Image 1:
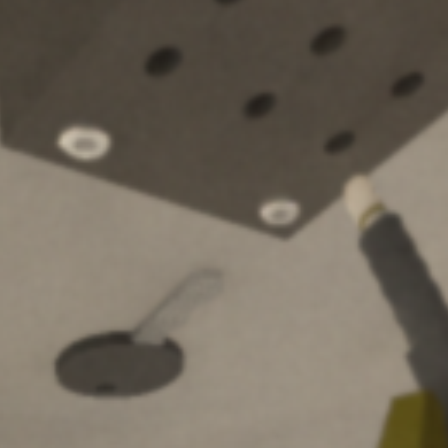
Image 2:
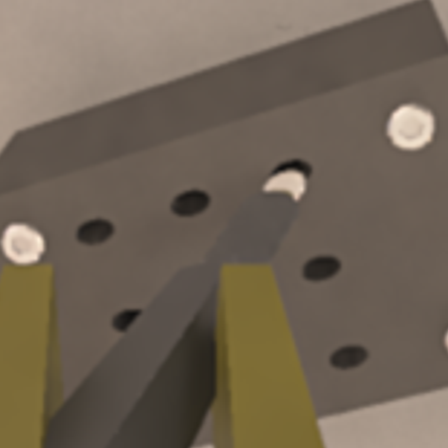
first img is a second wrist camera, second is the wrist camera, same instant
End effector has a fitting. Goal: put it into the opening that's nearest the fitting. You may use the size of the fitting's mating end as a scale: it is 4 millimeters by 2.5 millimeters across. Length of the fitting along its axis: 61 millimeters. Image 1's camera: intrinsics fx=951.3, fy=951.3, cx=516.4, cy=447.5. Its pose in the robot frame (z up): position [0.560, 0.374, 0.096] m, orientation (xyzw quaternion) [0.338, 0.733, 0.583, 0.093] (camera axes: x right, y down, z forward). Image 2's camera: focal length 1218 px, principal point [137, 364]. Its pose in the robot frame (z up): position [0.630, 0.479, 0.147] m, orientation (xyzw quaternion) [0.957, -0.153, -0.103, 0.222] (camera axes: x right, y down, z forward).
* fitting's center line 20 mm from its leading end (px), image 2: [228, 274]
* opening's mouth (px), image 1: [339, 142]
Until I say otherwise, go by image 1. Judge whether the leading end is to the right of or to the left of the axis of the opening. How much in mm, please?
0 mm
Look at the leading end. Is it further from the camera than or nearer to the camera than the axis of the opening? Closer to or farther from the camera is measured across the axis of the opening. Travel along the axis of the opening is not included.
further
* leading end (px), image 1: [355, 185]
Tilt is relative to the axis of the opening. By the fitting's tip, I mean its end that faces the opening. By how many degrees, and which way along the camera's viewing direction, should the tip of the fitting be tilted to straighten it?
9° toward the camera
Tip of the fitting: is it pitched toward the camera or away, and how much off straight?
Away, 9°
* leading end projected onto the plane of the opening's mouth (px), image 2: [289, 165]
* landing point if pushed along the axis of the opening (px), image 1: [345, 146]
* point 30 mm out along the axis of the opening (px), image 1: [400, 389]
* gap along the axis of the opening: 5 mm
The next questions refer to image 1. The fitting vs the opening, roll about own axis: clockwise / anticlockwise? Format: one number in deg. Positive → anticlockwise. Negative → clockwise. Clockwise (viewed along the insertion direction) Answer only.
3
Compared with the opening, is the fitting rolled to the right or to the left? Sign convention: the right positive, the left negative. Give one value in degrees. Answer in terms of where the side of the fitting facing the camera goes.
-3
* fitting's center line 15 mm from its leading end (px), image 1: [408, 285]
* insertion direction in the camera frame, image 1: [-0.26, -0.92, 0.30]
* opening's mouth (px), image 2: [291, 173]
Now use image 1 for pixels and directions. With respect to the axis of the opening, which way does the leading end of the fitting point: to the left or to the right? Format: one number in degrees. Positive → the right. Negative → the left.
-11
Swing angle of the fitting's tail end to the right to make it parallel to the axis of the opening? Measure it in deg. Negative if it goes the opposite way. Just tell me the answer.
-11
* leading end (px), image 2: [288, 181]
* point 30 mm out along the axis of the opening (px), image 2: [283, 295]
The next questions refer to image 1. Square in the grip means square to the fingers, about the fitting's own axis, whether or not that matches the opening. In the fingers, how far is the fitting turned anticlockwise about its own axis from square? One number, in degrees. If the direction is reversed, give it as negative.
24
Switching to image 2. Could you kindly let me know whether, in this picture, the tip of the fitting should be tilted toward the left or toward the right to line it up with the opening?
The tip should be tilted toward the left.
